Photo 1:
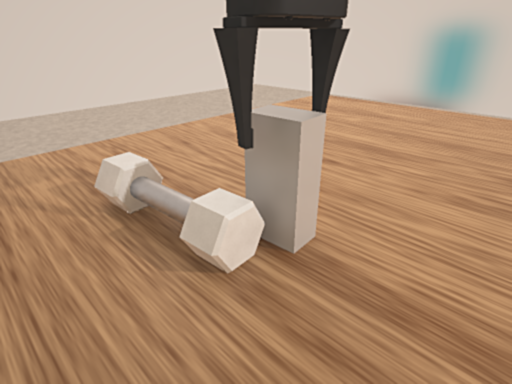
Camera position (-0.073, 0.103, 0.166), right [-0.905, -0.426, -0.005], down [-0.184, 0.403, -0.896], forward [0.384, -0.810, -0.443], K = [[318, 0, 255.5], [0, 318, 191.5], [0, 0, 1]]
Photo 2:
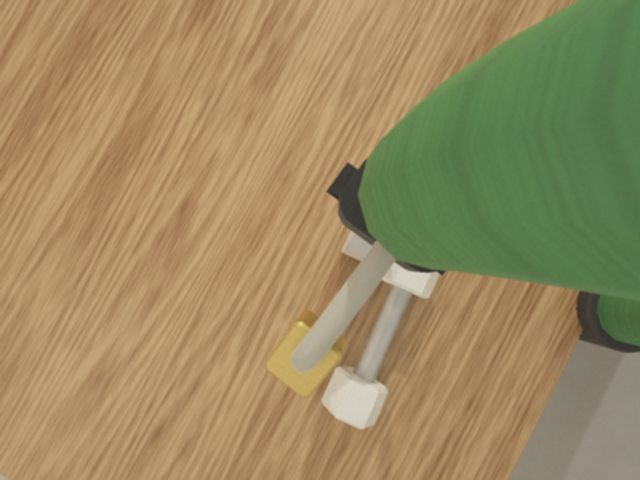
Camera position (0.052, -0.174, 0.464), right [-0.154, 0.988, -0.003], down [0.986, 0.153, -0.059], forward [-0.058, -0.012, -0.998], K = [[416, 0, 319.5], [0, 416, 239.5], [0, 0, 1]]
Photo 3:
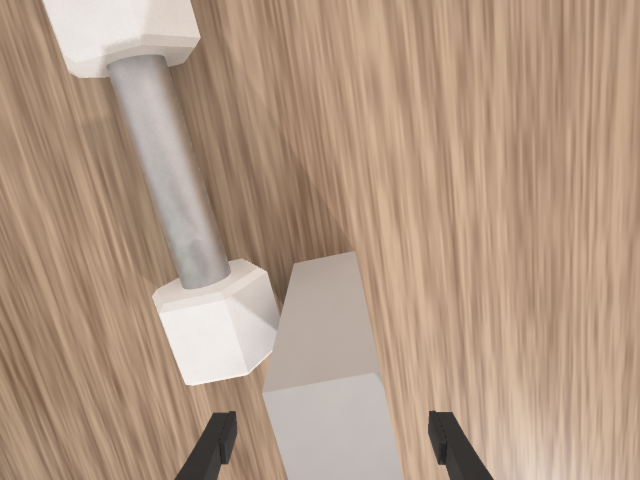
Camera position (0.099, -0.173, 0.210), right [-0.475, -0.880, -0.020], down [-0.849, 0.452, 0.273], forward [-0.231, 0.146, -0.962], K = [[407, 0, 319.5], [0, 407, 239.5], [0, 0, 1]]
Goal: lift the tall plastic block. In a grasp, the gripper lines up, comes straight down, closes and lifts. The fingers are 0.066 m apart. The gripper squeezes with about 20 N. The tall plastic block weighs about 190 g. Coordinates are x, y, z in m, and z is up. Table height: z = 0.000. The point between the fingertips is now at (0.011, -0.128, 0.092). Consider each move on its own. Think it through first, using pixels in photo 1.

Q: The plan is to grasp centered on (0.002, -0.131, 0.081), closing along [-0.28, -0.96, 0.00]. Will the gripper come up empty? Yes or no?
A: Open fingertips: (269, 163) and (317, 142)
Their height above the table: 0.081 m
Way in: clear.
The fingers overlap it by 0.031 m from their tips.
Width at the pads: 0.034 m
Once gripped, the pads press on it head-on.
Weight: about 190 g
Center of mass: (282, 178), 0.011 m horizontally from the middle of where it's gripped
The pads can hold that.
Answer: No

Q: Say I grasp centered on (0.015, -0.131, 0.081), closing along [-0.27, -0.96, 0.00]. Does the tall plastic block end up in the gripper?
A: Open fingertips: (254, 160) and (302, 140)
Their height above the table: 0.081 m
Way in: clear.
The fingers overlap it by 0.031 m from their tips.
Width at the pads: 0.033 m
Once gripped, the pads press on it head-on.
Weight: about 190 g
Center of mass: (282, 178), 0.003 m horizontally from the middle of where it's gripped
The pads can hold that.
Answer: Yes
